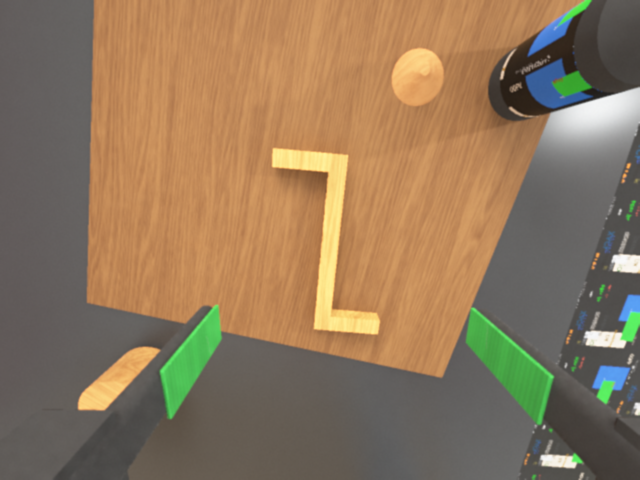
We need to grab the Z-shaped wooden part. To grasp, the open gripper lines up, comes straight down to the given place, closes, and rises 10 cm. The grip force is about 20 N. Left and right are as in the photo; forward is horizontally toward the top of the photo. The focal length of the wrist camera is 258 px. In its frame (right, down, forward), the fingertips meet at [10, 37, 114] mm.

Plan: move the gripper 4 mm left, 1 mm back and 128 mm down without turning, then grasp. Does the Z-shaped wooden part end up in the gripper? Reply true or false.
true
